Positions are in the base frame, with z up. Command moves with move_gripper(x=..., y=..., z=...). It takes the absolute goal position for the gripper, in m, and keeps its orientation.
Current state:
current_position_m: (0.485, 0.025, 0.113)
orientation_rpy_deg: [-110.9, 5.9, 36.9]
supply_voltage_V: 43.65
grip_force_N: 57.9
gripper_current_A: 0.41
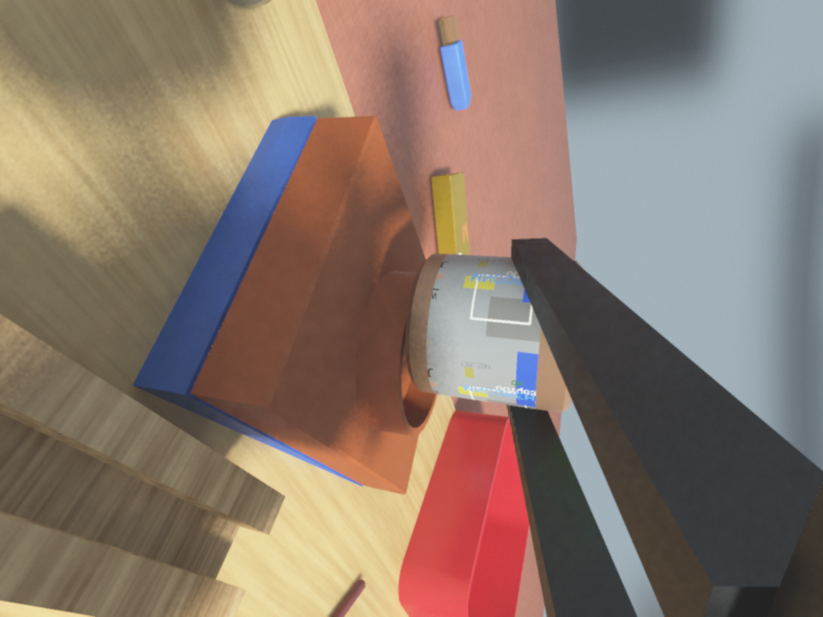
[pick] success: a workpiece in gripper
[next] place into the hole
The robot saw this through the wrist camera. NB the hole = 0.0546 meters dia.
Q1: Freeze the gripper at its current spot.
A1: move_gripper(x=0.485, y=0.025, z=0.113)
